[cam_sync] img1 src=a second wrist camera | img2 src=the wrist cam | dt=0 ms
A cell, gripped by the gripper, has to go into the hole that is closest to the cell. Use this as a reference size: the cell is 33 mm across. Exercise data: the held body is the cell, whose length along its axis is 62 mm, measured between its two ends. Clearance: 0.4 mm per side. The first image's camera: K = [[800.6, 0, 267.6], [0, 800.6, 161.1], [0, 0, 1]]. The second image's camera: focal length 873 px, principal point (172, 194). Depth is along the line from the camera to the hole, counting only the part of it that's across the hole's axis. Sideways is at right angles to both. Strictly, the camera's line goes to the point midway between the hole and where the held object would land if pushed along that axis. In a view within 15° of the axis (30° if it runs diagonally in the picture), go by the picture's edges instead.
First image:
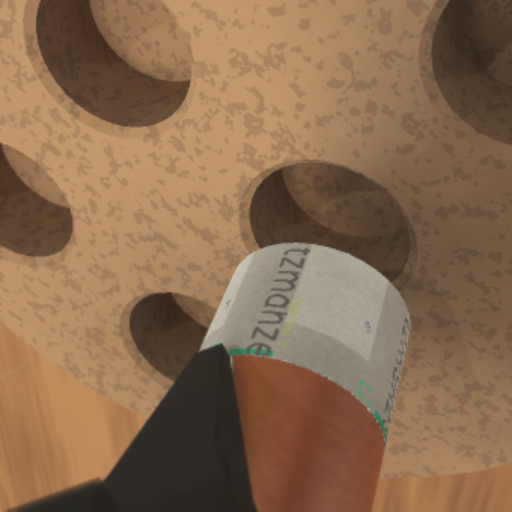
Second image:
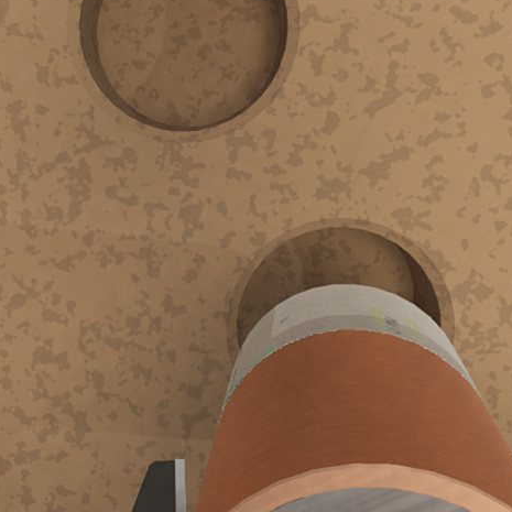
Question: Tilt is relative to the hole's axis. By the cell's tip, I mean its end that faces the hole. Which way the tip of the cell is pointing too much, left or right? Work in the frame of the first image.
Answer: It points too much to the left.
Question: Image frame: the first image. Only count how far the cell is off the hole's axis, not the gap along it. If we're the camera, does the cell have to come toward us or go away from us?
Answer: away from us
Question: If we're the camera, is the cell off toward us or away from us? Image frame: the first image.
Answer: toward us
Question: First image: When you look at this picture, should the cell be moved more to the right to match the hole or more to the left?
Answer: left
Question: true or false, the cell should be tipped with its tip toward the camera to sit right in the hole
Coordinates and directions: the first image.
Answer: false
